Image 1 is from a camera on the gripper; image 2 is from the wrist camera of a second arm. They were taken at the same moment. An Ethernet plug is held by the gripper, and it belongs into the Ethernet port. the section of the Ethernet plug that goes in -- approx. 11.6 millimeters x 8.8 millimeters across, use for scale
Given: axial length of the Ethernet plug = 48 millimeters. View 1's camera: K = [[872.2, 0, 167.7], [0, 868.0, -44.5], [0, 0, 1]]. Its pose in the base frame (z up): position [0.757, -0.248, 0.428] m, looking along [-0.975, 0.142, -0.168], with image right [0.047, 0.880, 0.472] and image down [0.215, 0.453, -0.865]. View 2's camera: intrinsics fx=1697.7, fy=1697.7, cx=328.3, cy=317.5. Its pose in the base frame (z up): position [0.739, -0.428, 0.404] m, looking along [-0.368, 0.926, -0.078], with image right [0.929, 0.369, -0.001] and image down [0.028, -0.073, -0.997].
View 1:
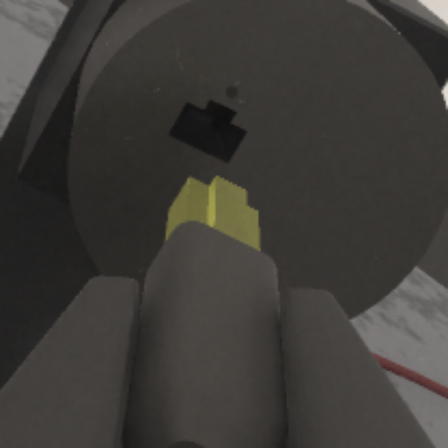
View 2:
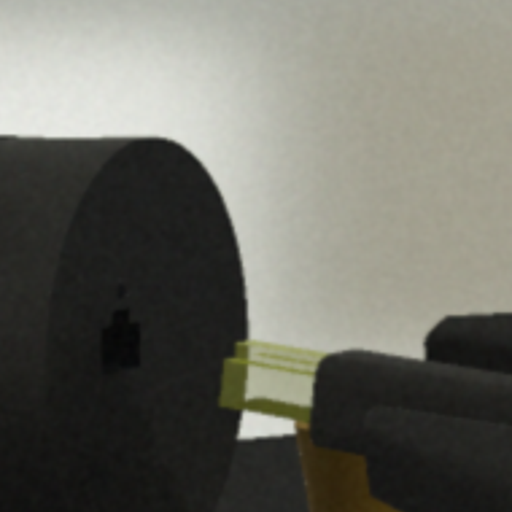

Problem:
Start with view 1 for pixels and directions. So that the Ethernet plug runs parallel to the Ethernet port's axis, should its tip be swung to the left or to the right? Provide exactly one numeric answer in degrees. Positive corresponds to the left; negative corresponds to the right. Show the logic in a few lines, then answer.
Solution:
Tip at [213, 209]
30 mm back along its center line: [207, 352]
If it were straight, that would be at [238, 337]
The difference has a component of 33.0 px to the left
At about 8.56 px/mm, that's 33.0 / 8.56 = 3.9 mm
Its rear end leans asin(3.9 / 30) = 7° that way, so its tip points to the right
Answer: 7
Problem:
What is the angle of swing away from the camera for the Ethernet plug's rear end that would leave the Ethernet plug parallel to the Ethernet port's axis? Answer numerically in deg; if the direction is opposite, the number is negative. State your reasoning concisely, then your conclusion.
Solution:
Tip at [213, 209]
30 mm back along its center line: [207, 352]
If it were straight, that would be at [238, 337]
The difference has a component of 9.6 px further from the camera
At about 7.47 px/mm, that's 9.6 / 7.47 = 1.3 mm
Its rear end leans asin(1.3 / 30) = 2° that way, so its tip points nearer to the camera
Answer: -2
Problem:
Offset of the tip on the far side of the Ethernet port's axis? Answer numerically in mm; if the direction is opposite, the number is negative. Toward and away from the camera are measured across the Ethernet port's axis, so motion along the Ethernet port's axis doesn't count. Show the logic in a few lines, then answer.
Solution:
View 1: tip at [213, 209], Ethernet port at [207, 133]
View 2: tip at [240, 378], Ethernet port at [120, 347]
Let g be the gap along the axis, d the offset away from view 1's camera, and s the offset to the right in view 1
s ≈ -1.6 mm
In view 1 it looks 11.2 mm out along the axis: 0.41 g + 0.91 d + 0.01 s = 11.2
In view 2 it looks 17.3 mm out along the axis: 0.88 g + 0.34 d + 0.33 s = 17.3
Solving: g = 18.8 mm, d = 3.9 mm
Answer: 3.9
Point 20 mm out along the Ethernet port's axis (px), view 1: [220, 188]
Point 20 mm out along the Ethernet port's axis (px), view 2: [244, 352]
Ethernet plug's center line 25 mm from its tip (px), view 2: [398, 408]
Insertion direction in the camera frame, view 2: [-0.93, -0.03, 0.37]
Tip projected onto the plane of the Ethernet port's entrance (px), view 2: [125, 373]
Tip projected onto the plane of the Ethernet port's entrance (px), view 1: [202, 154]
